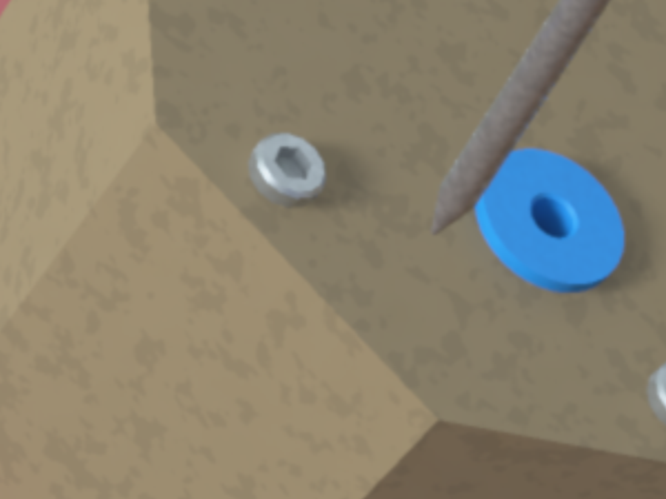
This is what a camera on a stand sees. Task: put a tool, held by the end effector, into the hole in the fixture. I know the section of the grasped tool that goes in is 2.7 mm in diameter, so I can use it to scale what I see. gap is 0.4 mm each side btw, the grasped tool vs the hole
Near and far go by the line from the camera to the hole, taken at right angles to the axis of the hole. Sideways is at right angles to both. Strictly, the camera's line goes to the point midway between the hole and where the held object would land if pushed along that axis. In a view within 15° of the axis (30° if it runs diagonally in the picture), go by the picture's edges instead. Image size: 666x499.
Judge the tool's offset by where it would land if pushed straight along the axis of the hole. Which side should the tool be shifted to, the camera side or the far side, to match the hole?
The far side, 21.1 mm.

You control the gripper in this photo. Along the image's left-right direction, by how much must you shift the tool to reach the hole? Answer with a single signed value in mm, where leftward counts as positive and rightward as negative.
-5.4 mm

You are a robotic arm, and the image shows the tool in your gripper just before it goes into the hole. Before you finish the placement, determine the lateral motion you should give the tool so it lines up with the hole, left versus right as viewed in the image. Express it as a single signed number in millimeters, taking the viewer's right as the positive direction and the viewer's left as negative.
+5.4 mm

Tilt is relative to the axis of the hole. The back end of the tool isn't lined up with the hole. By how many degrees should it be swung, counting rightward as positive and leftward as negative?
+6°

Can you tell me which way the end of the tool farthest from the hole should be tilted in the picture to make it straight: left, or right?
Right

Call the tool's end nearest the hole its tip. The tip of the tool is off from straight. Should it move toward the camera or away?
away

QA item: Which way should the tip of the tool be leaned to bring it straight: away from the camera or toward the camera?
The tip should be leaned 2° away from the camera.
